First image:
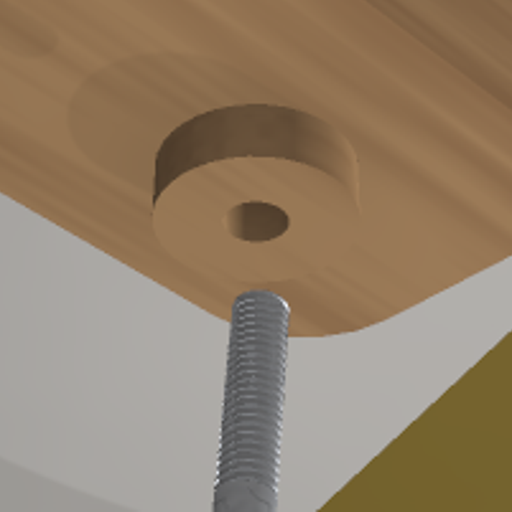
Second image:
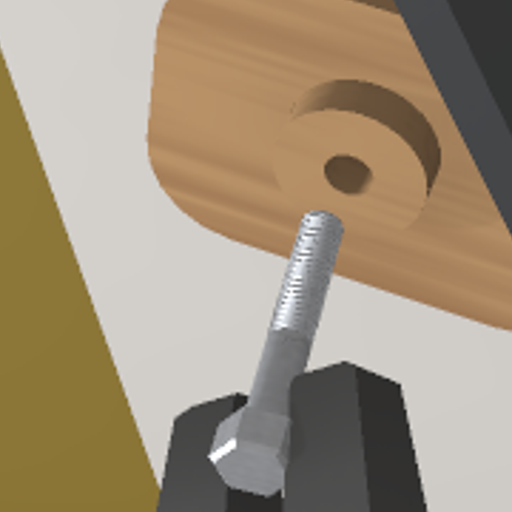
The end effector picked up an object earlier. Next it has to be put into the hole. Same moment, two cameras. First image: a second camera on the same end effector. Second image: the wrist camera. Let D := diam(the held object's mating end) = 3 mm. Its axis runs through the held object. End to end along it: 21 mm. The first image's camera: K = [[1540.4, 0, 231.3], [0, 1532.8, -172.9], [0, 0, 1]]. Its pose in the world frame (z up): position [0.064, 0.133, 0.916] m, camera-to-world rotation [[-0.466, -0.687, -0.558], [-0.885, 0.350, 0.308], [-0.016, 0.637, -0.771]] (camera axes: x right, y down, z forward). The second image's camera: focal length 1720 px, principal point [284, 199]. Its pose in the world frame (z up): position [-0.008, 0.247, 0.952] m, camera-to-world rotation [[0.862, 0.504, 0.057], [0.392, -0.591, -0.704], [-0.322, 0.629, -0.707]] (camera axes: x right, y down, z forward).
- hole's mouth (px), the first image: [256, 222]
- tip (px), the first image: [261, 307]
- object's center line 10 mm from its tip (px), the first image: [246, 482]
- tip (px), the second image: [322, 225]
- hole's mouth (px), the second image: [348, 175]
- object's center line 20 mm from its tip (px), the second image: [256, 458]
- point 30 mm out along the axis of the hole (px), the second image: [193, 501]
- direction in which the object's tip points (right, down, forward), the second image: [0.21, -0.68, 0.70]
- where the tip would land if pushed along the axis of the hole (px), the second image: [345, 176]
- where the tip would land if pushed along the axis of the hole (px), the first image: [261, 222]
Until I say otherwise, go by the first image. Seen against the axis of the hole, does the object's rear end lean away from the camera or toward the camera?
toward
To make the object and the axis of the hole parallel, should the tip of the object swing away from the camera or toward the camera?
toward
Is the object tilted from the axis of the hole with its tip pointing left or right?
right
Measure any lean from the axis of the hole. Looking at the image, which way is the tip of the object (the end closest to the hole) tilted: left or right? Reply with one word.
right
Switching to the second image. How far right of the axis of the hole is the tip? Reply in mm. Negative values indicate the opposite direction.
-0.1
